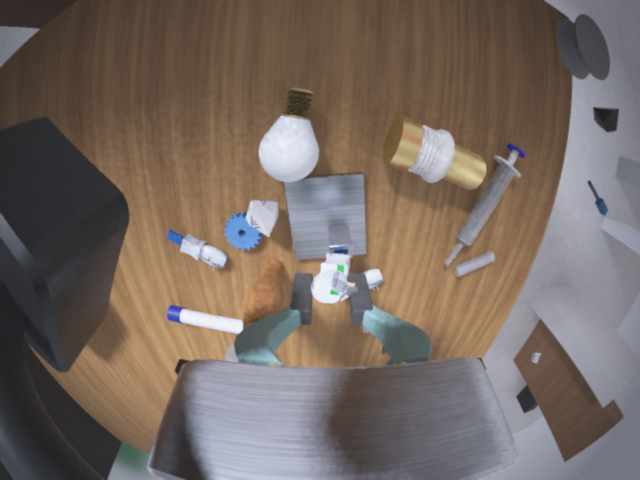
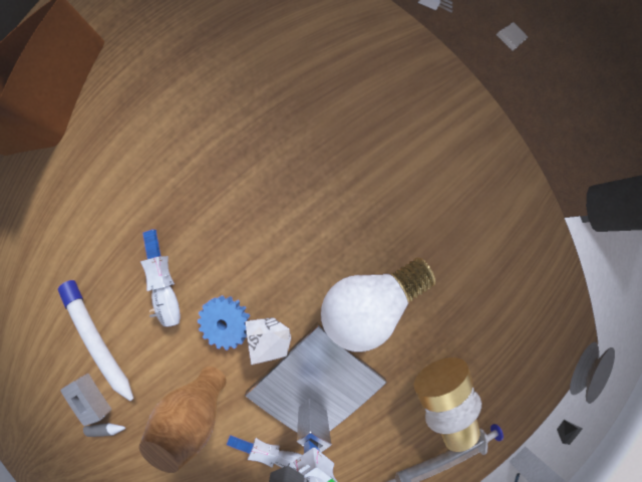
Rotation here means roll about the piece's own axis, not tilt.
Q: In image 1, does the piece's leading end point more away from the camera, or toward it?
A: away
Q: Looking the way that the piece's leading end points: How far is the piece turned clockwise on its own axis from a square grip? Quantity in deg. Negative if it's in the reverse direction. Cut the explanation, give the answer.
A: 1.1
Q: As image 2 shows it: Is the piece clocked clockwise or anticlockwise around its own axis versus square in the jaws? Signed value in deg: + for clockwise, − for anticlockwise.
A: 1.1
